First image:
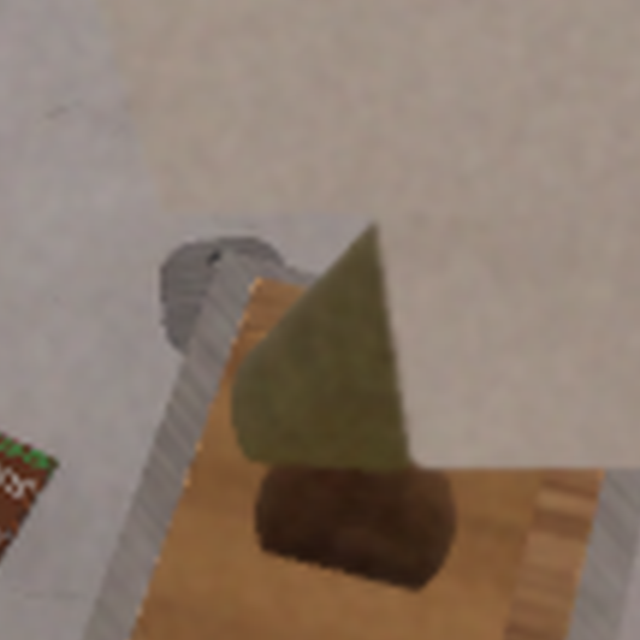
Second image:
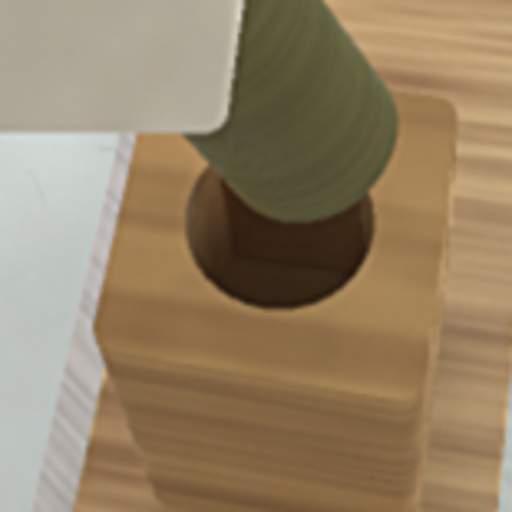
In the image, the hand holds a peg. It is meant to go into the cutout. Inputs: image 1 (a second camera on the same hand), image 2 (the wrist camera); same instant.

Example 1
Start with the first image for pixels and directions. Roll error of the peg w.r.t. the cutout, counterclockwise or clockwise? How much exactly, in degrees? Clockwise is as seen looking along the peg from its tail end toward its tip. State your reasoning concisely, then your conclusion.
Across its tip, its midline runs from x=320, y=342 to x=327, y=487
Matched to the cutout, that would run from x=344, y=348 to x=302, y=482
So it's rolled about 20° counterclockwise
So: 20° counterclockwise

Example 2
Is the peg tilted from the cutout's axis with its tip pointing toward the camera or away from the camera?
Away

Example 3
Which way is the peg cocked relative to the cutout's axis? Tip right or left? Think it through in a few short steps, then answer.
Tip at x=323, y=414
10 mm back along its center line: x=370, y=373
If it were straight, that would be at x=327, y=360
The difference has a component of 43.4 px right
At about 12.83 px/mm, that's 43.4 / 12.83 = 3.4 mm
Its tail end leans asin(3.4 / 10) = 20° that way, so its tip points left
So: Left

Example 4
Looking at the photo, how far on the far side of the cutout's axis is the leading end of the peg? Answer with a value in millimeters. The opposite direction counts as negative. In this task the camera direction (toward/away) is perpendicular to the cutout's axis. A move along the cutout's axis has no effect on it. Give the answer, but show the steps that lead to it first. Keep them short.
The first image: tip at x=323, y=414, cutout at x=356, y=514
The second image: tip at x=310, y=137, cutout at x=278, y=220
Let g be the gap along the axis, d the offset away from the first image's camera, and s the offset to the right in the first image
s ≈ -3.6 mm
In the first image it looks 7.9 mm out along the axis: 0.38 g + 0.93 d + 0.02 s = 7.9
In the second image it looks 6.8 mm out along the axis: 0.4 g - 0.91 d + 0.08 s = 6.8
Solving: g = 19.3 mm, d = 0.7 mm
So: 0.7

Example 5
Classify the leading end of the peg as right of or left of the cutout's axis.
Left

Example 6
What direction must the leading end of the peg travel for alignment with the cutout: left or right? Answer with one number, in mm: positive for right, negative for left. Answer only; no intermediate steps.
3.6

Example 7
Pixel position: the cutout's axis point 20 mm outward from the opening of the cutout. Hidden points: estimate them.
x=367, y=422

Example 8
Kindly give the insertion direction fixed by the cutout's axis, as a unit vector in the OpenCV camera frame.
[-0.13, 0.51, 0.85]

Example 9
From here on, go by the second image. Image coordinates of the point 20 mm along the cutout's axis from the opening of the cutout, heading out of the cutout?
x=268, y=128

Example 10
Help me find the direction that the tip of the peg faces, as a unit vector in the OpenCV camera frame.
[0.46, 0.54, 0.71]

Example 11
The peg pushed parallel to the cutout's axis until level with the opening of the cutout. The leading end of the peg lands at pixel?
x=317, y=226

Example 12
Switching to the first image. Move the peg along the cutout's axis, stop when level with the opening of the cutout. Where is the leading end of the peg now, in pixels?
x=316, y=504

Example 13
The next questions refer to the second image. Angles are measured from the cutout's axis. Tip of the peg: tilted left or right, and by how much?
Right by 20°

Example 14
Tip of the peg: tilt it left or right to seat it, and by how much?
Left by 20°

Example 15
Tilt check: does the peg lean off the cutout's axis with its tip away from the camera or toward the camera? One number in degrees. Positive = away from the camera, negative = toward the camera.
-4

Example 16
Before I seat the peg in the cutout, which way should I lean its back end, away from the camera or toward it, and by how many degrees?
Toward the camera, by 4 degrees.
